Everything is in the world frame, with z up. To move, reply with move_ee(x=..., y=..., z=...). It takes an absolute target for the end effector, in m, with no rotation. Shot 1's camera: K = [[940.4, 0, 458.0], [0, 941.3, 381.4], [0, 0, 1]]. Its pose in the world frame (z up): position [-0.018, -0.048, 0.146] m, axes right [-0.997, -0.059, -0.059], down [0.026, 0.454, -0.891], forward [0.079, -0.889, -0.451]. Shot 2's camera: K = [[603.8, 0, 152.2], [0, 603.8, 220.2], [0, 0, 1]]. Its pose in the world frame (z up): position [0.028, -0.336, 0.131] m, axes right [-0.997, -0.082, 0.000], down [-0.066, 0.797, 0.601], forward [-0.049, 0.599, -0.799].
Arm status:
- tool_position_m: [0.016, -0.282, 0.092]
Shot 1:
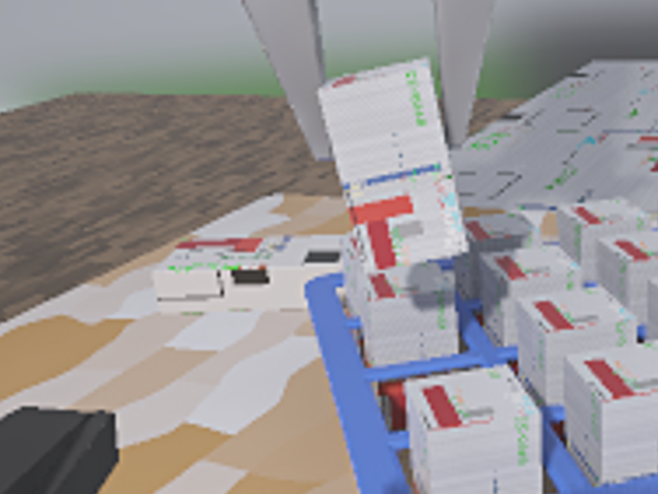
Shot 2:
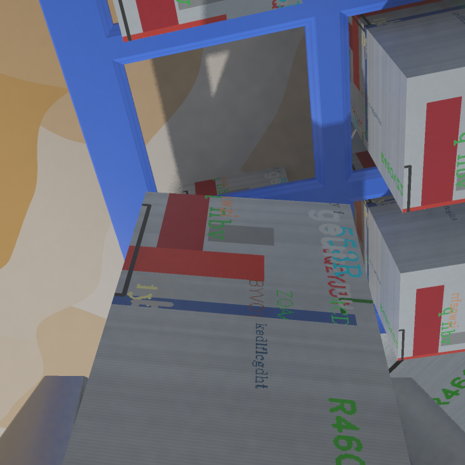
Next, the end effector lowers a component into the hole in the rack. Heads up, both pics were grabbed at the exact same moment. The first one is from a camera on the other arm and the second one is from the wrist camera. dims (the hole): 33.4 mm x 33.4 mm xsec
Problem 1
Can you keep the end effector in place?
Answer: move_ee(x=0.016, y=-0.282, z=0.092)
